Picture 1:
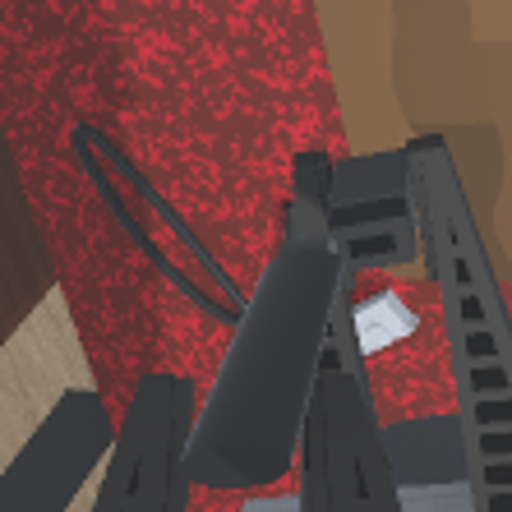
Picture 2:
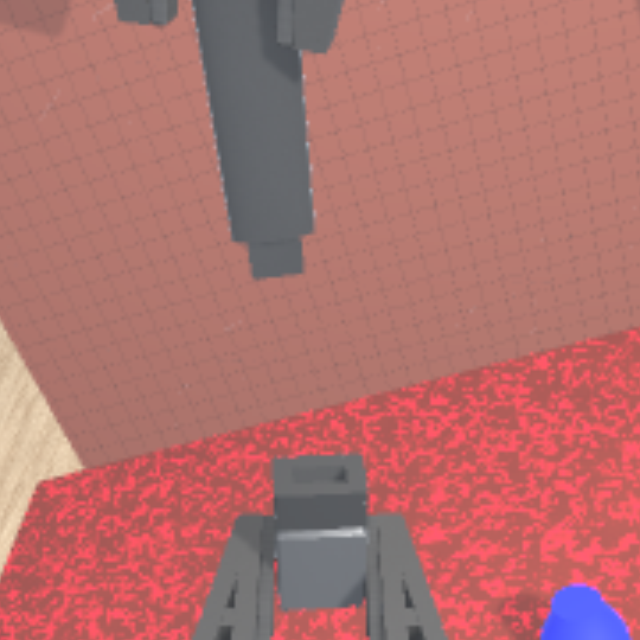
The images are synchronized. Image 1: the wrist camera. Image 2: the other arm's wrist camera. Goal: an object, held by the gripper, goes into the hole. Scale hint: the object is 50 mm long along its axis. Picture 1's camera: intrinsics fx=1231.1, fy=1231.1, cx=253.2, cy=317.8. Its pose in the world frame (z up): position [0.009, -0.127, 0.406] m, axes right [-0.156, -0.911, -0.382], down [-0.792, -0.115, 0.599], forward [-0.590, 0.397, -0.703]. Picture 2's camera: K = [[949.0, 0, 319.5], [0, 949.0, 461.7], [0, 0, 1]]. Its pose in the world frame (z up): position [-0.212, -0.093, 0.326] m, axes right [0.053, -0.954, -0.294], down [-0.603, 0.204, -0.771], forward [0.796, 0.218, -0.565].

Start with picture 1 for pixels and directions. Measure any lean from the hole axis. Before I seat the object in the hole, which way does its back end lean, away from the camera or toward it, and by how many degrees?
Toward the camera, by 4 degrees.

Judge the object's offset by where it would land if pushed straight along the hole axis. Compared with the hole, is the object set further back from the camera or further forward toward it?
Further forward

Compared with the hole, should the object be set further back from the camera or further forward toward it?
Further back

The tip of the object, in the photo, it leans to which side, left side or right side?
right

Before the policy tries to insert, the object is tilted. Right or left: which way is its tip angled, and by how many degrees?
Right, 6 degrees

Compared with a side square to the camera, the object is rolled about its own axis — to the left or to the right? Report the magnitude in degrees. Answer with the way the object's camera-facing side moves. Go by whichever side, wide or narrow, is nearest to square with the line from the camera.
Unclear from this view: somewhere between 57 degrees left and 28 degrees left. A closer look or another angle would help.
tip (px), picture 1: [310, 247]
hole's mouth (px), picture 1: [371, 245]
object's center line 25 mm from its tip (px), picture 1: [276, 342]
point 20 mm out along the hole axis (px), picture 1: [368, 318]
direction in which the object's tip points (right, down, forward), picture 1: [0.21, -0.53, 0.82]
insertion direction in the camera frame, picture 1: [0.10, -0.61, 0.79]
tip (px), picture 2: [278, 272]
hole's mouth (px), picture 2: [319, 474]
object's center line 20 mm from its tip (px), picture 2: [260, 127]
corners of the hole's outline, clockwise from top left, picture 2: [291, 467], [345, 465], [347, 481], [292, 483]
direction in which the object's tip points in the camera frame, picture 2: [0.09, 0.85, 0.52]
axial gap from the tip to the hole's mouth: 23.5 mm
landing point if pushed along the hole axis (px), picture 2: [282, 410]
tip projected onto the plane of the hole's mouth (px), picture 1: [320, 164]

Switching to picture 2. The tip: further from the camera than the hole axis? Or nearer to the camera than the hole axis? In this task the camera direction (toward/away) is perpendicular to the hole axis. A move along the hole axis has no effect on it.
further

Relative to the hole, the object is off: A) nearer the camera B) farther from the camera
B
